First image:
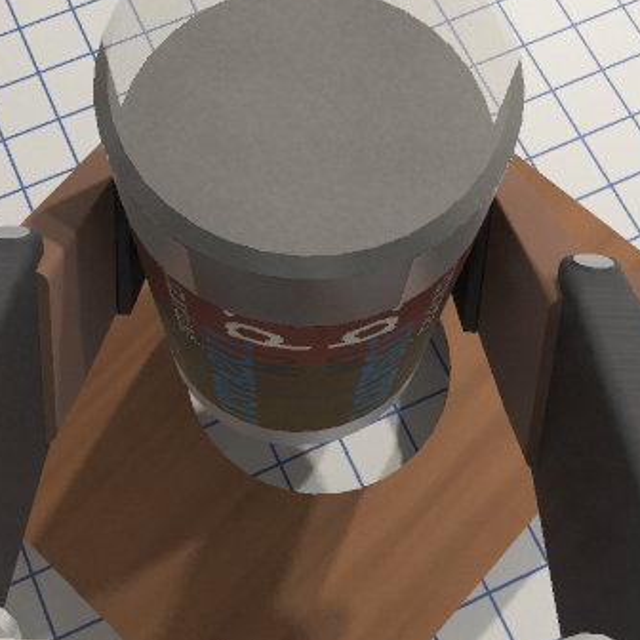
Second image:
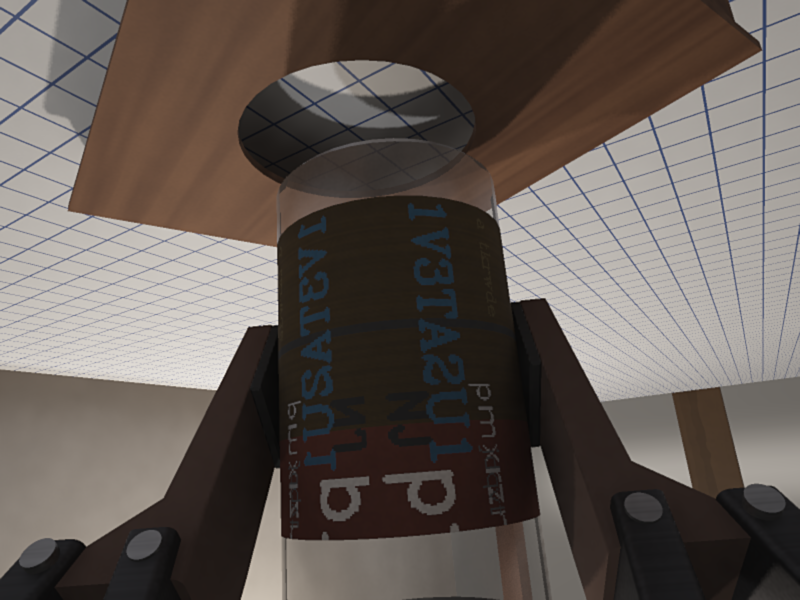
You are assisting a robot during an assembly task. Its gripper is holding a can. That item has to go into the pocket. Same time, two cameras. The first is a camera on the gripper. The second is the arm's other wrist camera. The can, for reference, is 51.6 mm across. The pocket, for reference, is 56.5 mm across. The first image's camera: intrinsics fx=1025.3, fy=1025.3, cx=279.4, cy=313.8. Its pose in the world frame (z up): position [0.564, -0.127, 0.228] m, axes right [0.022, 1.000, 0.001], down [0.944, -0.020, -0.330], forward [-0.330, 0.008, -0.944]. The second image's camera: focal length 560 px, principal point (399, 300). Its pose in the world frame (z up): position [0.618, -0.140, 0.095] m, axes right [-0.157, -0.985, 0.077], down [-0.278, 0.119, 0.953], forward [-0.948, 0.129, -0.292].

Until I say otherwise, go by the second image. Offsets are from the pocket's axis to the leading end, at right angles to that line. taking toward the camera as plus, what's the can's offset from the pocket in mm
-3.8 mm
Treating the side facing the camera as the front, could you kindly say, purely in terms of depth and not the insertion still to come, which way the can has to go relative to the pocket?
Toward the front
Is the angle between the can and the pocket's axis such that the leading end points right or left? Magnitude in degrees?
0°
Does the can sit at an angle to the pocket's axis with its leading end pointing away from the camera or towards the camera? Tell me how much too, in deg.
0°
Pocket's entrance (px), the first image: (318, 361)
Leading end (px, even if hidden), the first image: (296, 322)
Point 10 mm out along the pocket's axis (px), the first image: (320, 347)
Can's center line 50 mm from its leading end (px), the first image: (301, 220)
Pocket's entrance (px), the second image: (359, 142)
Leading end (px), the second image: (385, 194)
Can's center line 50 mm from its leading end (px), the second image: (401, 402)
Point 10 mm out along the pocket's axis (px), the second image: (361, 179)
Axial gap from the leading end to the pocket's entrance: 12.4 mm
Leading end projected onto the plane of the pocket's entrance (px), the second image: (382, 150)
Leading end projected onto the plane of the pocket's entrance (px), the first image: (295, 341)
